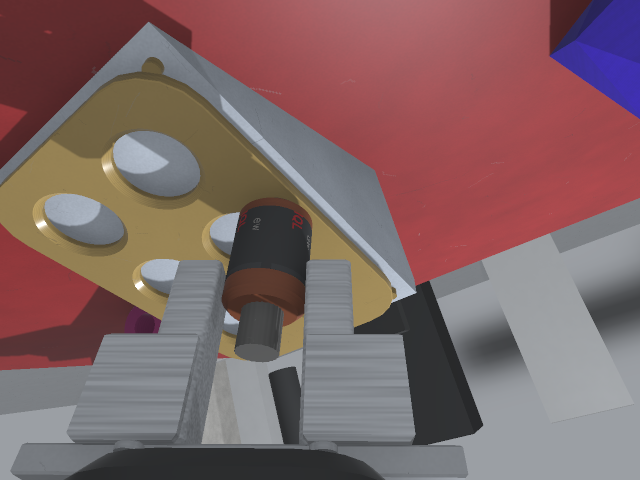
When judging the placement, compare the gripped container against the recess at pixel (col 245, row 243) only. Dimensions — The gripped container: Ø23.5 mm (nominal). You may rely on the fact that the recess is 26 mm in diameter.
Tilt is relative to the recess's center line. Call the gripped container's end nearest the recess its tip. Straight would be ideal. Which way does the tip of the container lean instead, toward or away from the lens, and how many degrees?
Toward the lens, 6.3°

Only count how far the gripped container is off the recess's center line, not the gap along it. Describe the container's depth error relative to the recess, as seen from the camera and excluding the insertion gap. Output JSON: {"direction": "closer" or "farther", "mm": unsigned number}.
{"direction": "closer", "mm": 15.7}

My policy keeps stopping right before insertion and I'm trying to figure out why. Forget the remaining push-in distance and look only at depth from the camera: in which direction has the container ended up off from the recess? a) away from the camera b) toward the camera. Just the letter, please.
b

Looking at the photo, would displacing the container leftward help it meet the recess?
Yes

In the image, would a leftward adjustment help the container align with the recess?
Yes
